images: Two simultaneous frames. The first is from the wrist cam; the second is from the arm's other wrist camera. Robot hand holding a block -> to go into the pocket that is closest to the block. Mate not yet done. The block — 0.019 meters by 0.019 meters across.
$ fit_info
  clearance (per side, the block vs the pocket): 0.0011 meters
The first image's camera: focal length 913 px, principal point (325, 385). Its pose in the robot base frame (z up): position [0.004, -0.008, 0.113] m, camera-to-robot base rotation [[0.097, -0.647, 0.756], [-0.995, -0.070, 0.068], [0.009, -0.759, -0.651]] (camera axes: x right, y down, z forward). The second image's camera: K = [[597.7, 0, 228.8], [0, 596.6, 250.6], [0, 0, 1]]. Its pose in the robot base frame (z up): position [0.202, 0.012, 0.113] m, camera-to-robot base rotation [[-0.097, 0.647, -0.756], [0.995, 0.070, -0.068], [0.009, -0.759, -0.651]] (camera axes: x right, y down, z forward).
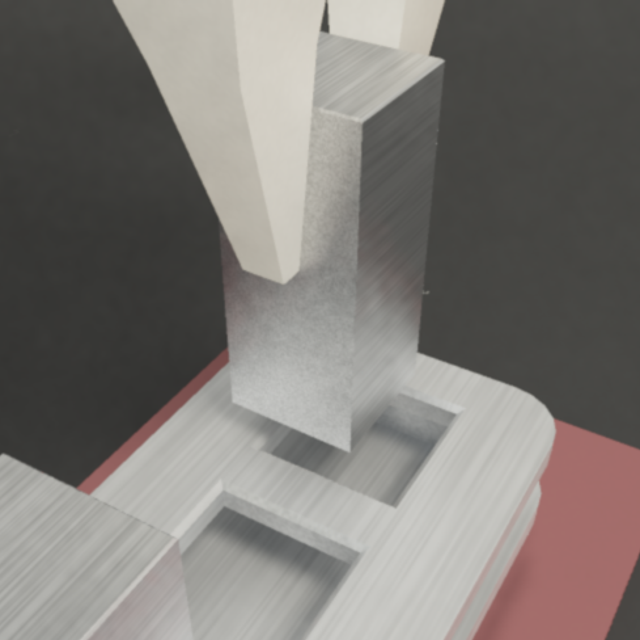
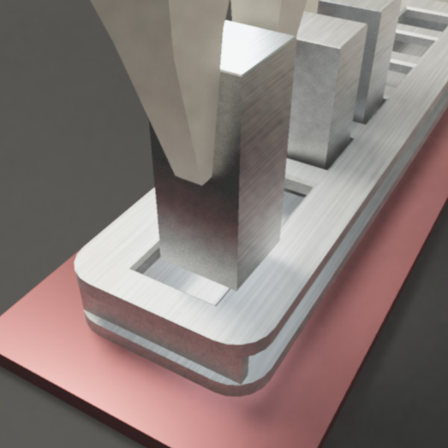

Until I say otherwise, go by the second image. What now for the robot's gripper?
Shift the block 5.0 mm to the left and 3.2 mm further from the camera. Then guide it straight in.

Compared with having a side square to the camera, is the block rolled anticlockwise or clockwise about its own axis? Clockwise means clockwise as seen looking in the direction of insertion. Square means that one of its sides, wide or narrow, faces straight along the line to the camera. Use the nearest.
Clockwise
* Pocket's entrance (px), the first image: (360, 426)
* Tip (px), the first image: (325, 389)
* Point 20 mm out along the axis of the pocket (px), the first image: (366, 314)
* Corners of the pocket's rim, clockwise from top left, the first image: (333, 363), (457, 409), (393, 502), (259, 445)
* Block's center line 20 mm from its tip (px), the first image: (326, 271)
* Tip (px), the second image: (221, 250)
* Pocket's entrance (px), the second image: (199, 257)
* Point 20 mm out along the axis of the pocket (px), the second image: (197, 184)
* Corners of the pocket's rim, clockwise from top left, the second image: (134, 268), (185, 218), (261, 246), (214, 302)
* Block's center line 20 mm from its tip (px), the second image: (221, 174)
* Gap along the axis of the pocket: 4.6 mm
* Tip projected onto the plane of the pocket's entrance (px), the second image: (221, 266)
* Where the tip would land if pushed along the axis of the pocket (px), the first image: (325, 412)
